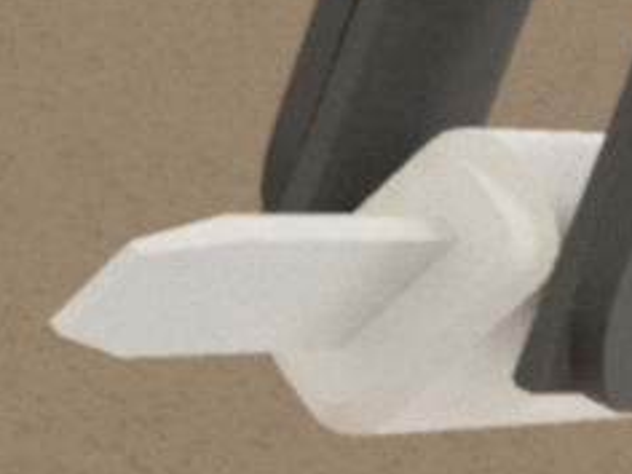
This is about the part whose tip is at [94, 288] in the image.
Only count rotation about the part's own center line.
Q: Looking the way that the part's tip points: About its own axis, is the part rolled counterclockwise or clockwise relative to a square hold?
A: Counterclockwise
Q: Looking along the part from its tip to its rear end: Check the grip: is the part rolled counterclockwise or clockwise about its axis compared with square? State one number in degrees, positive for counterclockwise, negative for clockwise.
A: -28
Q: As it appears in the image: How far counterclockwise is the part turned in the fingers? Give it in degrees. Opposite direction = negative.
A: -28
